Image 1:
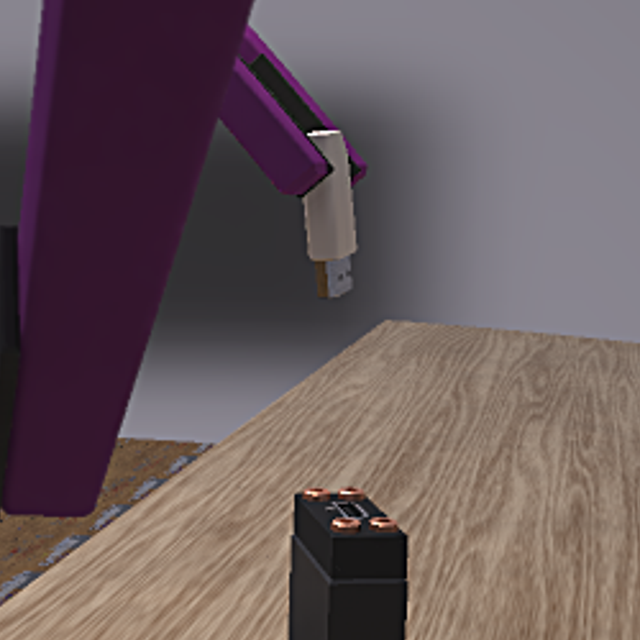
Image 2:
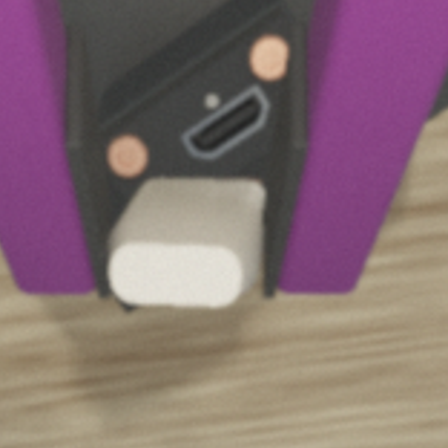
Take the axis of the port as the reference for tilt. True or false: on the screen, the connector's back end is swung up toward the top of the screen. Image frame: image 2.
True
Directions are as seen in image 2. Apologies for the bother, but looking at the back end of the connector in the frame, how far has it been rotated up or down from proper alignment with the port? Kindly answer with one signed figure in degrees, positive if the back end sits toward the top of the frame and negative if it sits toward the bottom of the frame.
+3°
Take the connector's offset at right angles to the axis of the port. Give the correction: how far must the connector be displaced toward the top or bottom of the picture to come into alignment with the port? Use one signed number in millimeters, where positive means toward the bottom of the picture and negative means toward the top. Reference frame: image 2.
+3.2 mm
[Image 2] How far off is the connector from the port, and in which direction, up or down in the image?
3.2 mm up
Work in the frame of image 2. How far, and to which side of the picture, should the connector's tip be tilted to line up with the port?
6° to the left
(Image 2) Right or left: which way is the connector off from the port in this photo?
It's off to the left.
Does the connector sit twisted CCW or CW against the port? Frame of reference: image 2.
It sits twisted 33° CW.
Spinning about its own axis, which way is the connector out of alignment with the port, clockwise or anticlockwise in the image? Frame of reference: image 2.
It's out clockwise.
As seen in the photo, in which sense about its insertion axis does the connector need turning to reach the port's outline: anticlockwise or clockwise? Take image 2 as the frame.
anticlockwise
